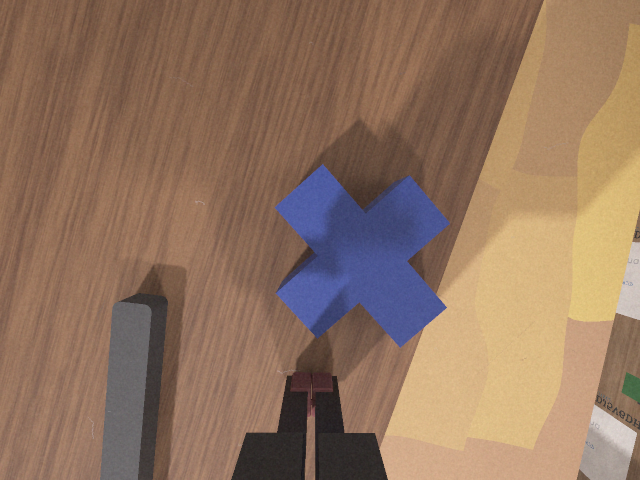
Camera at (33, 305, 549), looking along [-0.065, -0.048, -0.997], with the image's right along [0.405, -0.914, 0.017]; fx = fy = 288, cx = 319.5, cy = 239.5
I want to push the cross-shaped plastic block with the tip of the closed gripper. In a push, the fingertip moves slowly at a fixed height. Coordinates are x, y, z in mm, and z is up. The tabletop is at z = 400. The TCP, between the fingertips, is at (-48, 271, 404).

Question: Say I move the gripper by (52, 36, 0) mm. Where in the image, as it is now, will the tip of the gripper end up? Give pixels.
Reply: (287, 267)

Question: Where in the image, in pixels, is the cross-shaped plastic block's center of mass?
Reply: (358, 254)

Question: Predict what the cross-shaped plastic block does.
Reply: It slides, and turns clockwise by about 30° (seen from above).
